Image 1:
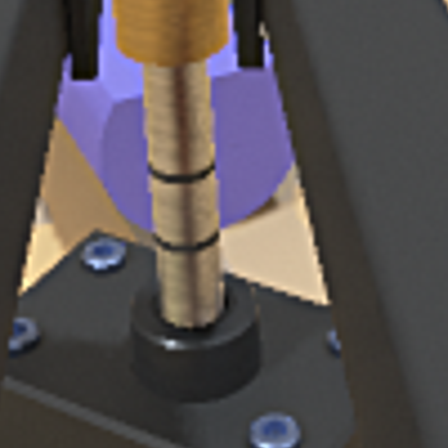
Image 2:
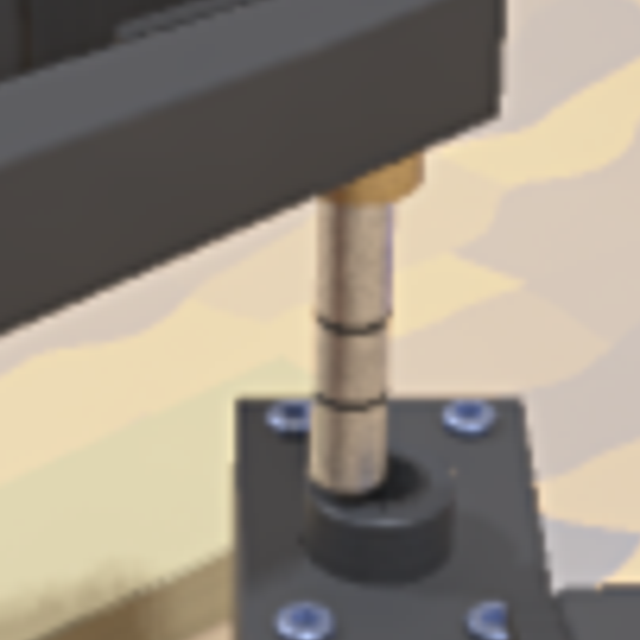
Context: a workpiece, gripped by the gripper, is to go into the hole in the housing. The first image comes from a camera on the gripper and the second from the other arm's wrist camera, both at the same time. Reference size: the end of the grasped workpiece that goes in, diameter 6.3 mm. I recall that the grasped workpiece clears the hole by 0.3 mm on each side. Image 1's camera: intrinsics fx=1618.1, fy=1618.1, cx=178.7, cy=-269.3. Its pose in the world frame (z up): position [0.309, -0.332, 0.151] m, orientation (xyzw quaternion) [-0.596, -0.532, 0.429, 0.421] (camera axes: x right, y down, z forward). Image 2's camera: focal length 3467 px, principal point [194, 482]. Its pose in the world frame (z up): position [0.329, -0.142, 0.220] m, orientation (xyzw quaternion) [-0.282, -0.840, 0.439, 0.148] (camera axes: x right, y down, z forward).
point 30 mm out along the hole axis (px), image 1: [174, 34]
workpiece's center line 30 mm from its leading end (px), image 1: [173, 38]
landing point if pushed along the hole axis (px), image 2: [347, 492]
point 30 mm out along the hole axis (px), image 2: [392, 175]
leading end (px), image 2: [347, 479]
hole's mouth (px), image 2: [380, 479]
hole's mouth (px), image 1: [193, 303]
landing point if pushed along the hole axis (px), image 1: [193, 325]
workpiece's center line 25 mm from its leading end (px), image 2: [355, 227]
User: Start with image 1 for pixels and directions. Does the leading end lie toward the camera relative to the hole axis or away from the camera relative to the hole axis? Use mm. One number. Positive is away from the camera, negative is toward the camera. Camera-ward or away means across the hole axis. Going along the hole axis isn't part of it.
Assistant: -3.5
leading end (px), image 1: [192, 313]
